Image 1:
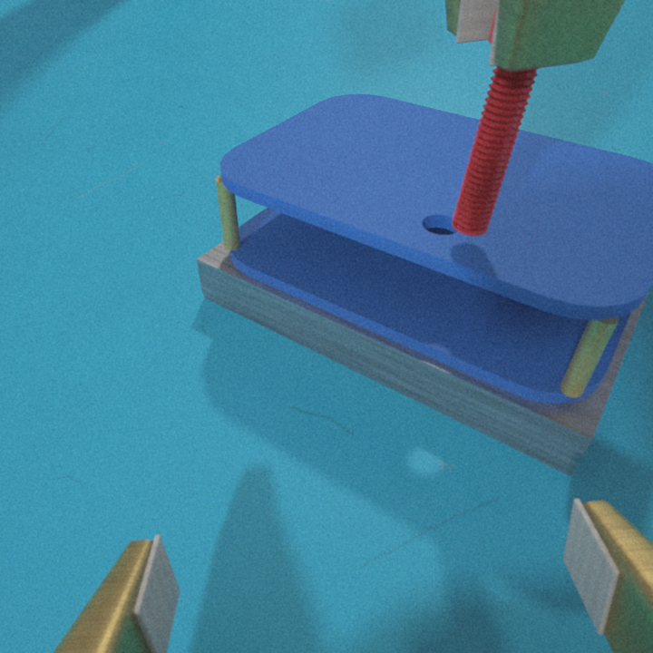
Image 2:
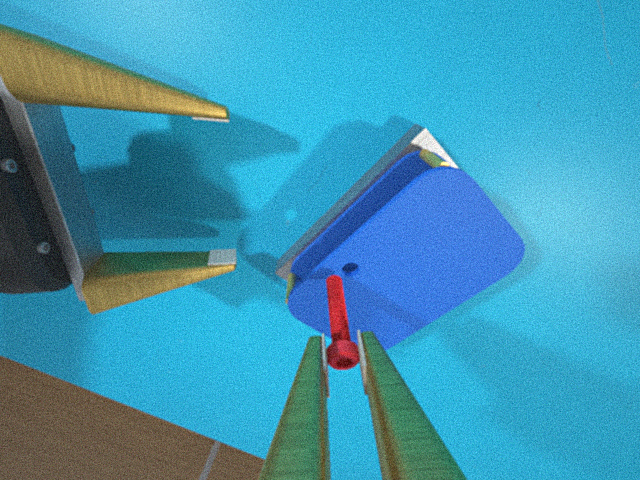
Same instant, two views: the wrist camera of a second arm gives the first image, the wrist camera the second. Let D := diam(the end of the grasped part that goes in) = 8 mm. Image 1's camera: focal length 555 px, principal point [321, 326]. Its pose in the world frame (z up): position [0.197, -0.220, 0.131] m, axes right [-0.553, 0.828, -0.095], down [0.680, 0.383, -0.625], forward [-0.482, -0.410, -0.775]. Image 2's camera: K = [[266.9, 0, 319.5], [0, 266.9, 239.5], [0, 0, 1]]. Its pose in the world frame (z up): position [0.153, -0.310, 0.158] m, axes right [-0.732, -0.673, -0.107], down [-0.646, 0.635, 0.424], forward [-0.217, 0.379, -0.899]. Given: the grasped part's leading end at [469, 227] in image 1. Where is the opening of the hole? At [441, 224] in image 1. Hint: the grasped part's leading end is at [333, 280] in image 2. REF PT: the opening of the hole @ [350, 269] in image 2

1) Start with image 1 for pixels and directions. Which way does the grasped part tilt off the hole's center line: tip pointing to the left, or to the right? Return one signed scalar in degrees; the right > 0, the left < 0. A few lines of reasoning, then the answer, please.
Tip at [469, 227]
30 mm back along its center line: [510, 86]
If it were straight, that would be at [499, 86]
The difference has a component of 10.9 px to the right
At about 5.6 px/mm, that's 10.9 / 5.6 = 1.9 mm
Its tail end leans asin(1.9 / 30) = 4° that way, so its tip points to the left
Final answer: -4
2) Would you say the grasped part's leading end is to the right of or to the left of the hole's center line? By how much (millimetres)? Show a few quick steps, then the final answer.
Tip at [469, 227], hole at [441, 224]
Gap along the axis ≈ 4.4 mm
Pushed straight in, it lands at [465, 244]
Its miss has a component of 27.5 px to the right
Scale that way ≈ 4.42 px/mm
Offset = 27.5 / 4.42 = 6.2 mm
Final answer: right, 6.2 mm
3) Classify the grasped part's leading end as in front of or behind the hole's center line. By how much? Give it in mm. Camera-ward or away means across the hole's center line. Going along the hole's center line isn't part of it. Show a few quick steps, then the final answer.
Image 1: tip at [469, 227], hole at [441, 224]
Image 2: tip at [333, 280], hole at [350, 269]
Let g be the gap along the axis, d the offset away from image 1's camera, and s the offset to the right in image 1
s ≈ 6.2 mm
In image 1 it looks 0.2 mm out along the axis: 0.86 g + 0.51 d - 0.01 s = 0.2
In image 2 it looks -9.2 mm across the axis (right is positive): 0.8 d - 0.6 s = -9.2
Solving: g = 4.4 mm, d = -6.8 mm
Final answer: in front, 6.8 mm
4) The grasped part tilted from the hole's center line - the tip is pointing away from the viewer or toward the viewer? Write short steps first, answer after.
If it were straight, the grasped part would be seen about 59° from end-on
It's seen about 62° from end-on
Its tail end leans 62 - 59 = 3° away from the viewer, so its tip points toward the viewer
Final answer: toward
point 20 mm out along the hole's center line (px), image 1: [455, 143]
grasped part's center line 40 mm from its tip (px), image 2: [343, 356]
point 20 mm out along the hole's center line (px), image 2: [356, 298]
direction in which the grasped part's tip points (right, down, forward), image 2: [-0.05, -0.60, 0.80]
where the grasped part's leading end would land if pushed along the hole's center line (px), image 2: [333, 274]
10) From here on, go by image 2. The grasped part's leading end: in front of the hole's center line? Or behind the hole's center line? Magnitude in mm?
behind, 1.4 mm
